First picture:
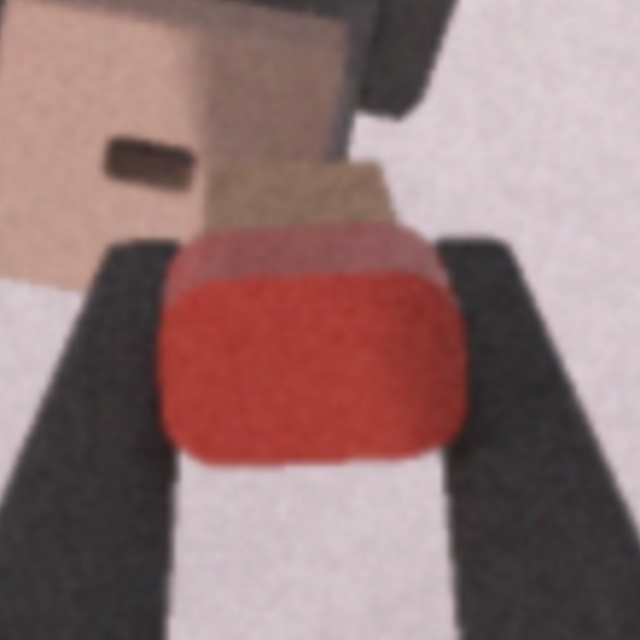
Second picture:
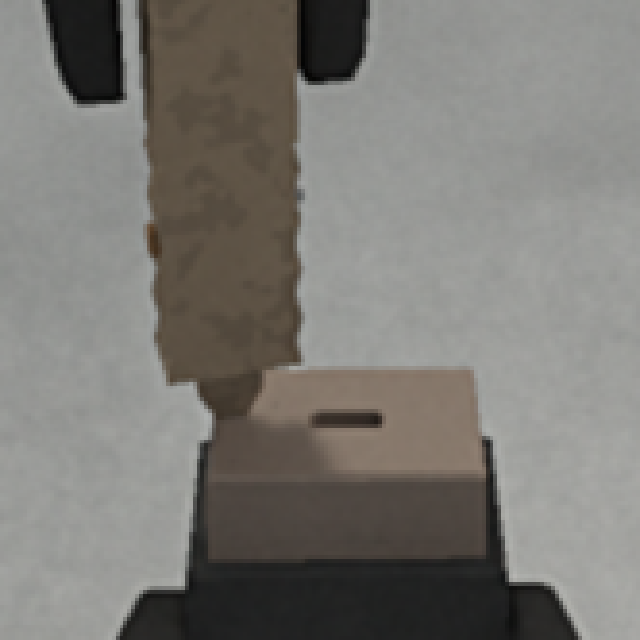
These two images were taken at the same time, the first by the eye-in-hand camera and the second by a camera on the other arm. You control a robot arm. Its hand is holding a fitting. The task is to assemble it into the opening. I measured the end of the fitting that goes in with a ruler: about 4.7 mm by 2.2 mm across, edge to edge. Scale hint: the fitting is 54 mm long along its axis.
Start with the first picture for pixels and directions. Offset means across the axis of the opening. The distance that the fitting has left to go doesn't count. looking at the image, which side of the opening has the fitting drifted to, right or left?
right
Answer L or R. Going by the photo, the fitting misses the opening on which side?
R
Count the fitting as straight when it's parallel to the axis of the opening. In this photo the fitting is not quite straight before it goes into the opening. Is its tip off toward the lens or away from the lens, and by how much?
Away from the lens, 11°
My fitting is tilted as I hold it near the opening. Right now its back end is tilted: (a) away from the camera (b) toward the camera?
b
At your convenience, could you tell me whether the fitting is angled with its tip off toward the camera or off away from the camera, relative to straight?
Away
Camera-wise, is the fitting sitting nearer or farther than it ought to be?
farther
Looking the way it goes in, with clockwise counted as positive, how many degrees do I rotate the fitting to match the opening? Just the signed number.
+13
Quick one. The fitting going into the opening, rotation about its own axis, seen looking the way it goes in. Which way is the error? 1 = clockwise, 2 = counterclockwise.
2
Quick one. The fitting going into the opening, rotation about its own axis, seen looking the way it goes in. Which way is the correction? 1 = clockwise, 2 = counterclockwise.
1
